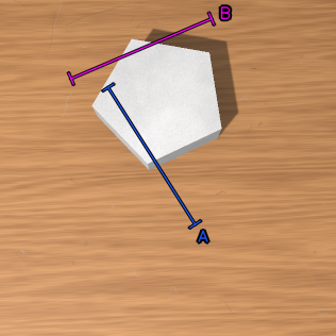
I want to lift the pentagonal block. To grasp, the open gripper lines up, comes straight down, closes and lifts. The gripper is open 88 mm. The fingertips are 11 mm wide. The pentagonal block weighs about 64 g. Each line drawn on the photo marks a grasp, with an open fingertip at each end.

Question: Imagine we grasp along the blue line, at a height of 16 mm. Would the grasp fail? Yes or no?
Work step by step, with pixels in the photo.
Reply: Open fingertips: (108, 87) and (195, 224)
Way in: a finger hits the pentagonal block at (116, 76).
Answer: Yes
